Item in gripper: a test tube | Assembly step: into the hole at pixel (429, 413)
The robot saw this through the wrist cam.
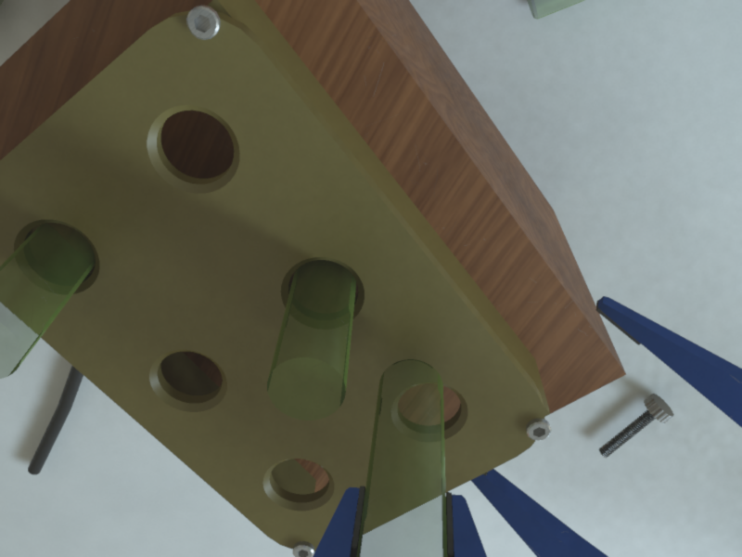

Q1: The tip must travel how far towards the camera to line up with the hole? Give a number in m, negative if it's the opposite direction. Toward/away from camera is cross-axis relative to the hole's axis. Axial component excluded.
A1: -0.0150
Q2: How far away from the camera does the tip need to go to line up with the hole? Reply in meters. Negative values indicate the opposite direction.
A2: 0.0150
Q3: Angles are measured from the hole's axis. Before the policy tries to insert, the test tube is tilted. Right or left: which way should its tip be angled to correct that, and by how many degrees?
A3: Left, 2 degrees
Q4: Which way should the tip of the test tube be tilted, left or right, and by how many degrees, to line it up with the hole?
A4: Left, 2 degrees
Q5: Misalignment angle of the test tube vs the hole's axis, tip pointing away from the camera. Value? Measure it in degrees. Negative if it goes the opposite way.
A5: 7
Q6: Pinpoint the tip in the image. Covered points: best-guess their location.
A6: (411, 385)
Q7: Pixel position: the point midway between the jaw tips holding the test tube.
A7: (405, 501)
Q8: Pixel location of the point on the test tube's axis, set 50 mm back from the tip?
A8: (403, 530)
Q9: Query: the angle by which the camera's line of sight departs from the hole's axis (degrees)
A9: 40 degrees
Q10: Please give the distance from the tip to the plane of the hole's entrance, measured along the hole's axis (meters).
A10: 0.0077 m
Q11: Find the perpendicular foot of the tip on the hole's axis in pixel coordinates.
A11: (430, 433)
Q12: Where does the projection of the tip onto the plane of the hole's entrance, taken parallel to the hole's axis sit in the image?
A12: (410, 366)
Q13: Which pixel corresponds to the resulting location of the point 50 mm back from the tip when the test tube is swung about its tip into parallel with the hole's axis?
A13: (415, 556)
